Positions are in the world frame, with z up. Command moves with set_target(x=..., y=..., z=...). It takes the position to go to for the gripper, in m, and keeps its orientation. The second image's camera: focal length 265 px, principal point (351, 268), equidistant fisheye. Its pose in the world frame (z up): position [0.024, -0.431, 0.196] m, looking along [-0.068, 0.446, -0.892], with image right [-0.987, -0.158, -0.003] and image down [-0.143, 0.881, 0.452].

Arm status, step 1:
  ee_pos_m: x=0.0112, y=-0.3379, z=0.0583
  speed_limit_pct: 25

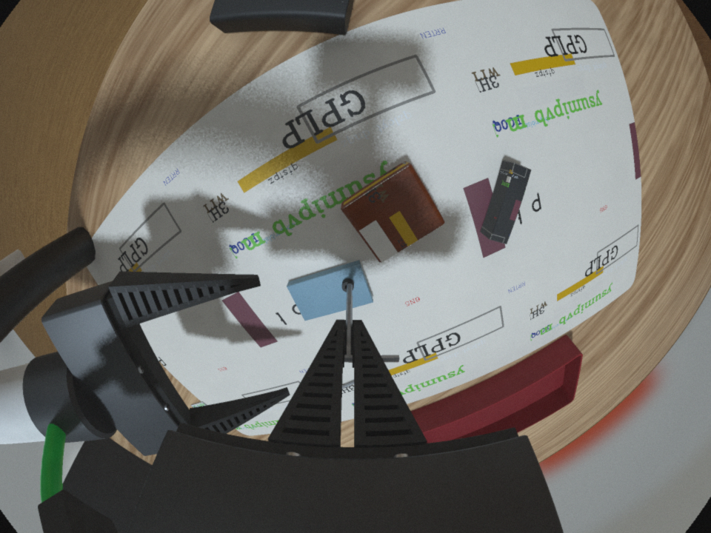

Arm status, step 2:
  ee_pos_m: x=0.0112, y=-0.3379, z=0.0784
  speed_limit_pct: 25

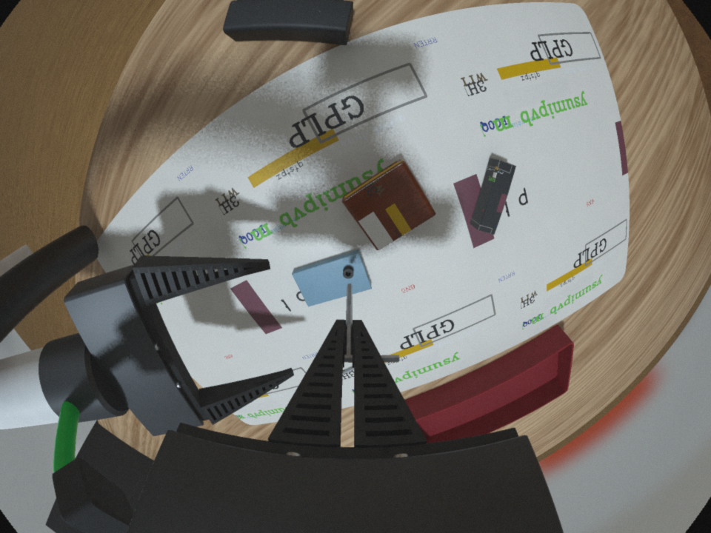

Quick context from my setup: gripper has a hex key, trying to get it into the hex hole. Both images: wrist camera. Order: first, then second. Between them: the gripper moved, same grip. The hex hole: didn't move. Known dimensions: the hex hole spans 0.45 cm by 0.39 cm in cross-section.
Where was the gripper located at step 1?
x=0.0112, y=-0.3379, z=0.0583
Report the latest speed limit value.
25%
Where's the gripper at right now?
x=0.0112, y=-0.3379, z=0.0784
